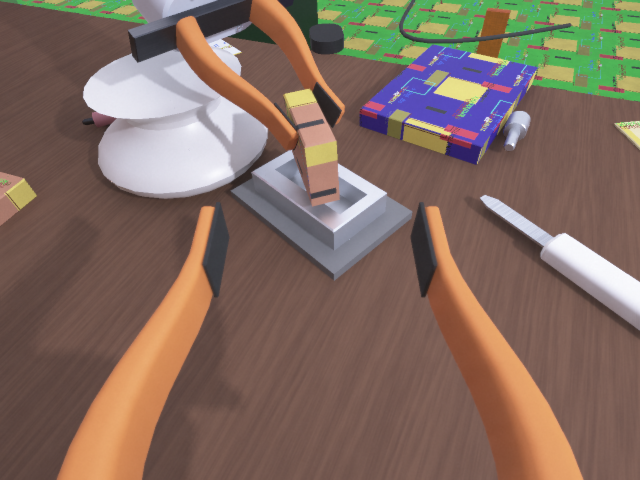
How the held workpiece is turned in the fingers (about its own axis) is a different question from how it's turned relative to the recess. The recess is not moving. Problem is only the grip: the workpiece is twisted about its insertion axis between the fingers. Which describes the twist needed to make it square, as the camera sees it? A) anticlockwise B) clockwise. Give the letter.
A

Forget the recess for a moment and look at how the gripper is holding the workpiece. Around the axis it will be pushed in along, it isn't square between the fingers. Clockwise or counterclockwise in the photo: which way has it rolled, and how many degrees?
clockwise, 28 degrees

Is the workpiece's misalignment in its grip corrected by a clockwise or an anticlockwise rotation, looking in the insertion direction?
Anticlockwise

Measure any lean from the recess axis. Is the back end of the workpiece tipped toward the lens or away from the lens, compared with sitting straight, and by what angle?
Toward the lens, 2°

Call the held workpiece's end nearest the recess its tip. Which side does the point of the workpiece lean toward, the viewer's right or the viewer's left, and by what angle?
The viewer's right, 2°

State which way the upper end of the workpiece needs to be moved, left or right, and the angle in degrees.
Right, 2 degrees

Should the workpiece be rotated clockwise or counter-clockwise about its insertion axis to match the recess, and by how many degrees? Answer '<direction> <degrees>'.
counter-clockwise 28

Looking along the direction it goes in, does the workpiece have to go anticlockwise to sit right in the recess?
Yes

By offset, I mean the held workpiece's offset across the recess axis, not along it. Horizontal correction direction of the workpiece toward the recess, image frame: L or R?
R

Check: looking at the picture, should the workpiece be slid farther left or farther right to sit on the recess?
Farther right

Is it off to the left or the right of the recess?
left
